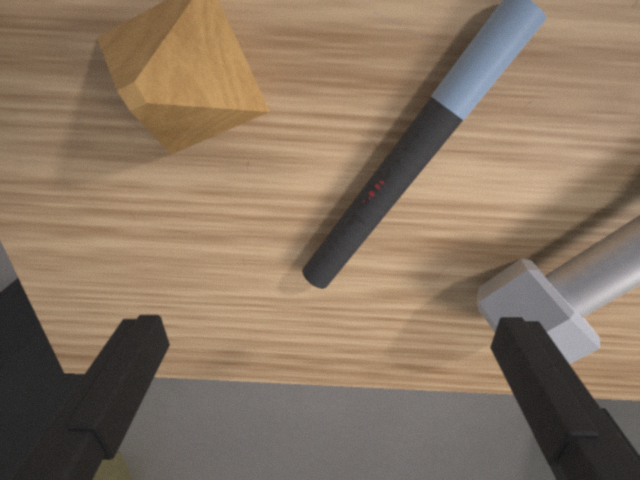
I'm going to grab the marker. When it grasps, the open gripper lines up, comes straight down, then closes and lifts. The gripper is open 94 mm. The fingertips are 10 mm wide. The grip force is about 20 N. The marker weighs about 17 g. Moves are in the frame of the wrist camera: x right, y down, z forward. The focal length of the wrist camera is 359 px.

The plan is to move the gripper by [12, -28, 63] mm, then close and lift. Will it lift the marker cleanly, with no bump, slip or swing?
No.

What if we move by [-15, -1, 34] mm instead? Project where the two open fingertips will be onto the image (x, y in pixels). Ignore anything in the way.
[165, 304] and [410, 305]
